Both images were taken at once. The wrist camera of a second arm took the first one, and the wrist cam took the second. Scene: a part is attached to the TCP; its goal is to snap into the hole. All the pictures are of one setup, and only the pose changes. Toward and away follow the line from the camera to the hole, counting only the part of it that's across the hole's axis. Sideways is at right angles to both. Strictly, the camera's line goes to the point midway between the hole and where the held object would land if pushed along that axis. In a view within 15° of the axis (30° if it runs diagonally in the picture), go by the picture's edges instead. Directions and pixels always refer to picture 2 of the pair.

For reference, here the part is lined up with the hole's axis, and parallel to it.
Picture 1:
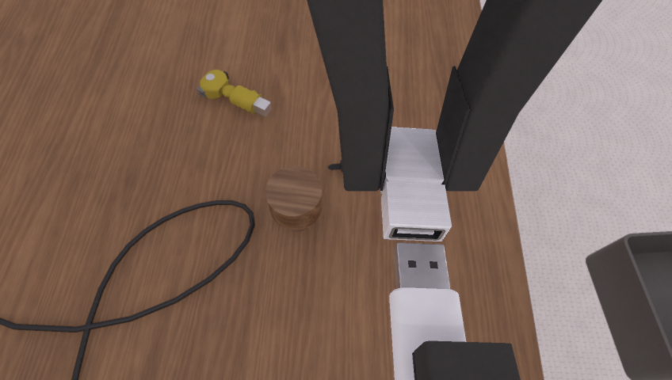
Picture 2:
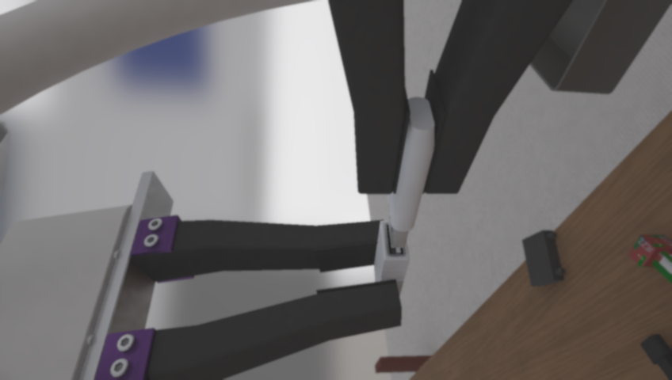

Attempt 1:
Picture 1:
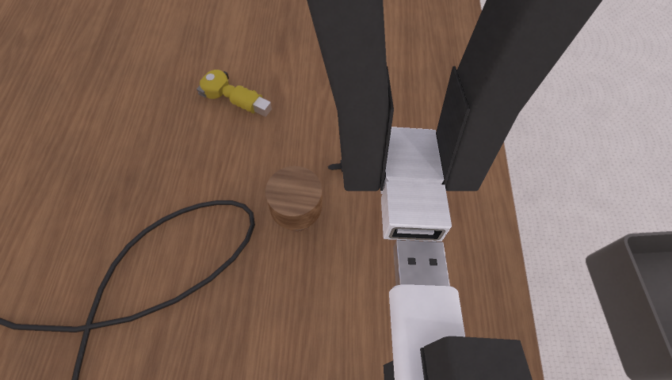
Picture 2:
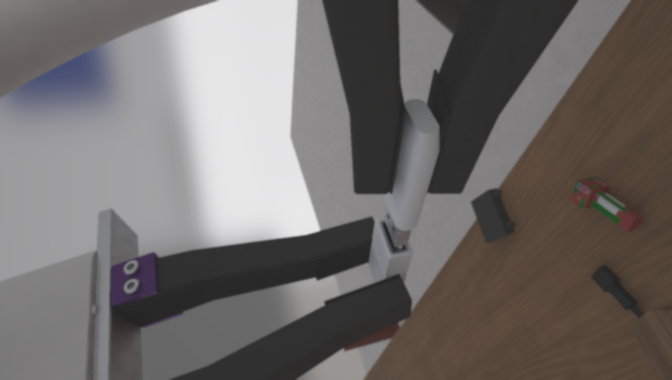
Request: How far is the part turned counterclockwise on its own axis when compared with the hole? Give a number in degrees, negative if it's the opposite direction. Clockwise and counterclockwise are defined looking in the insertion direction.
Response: 0

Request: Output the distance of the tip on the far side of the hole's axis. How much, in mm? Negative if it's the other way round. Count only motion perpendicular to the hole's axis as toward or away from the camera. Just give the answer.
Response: 0.0

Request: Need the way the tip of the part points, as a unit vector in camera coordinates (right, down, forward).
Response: [-0.01, 0.62, 0.78]

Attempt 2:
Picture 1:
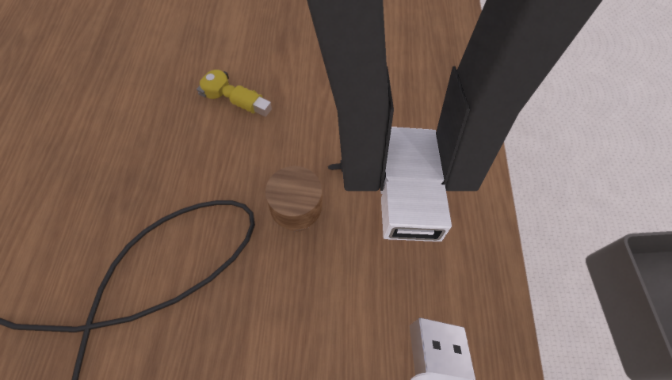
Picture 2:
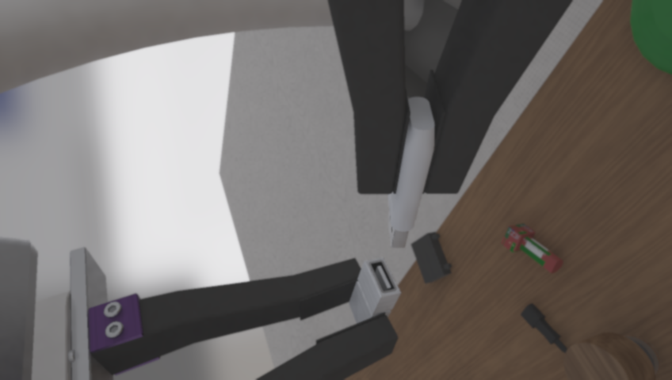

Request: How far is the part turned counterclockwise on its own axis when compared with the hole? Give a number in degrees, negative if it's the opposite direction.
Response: -19

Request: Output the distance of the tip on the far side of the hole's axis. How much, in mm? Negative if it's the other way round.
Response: 1.4

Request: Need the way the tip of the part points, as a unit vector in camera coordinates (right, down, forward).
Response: [0.00, 0.65, 0.76]
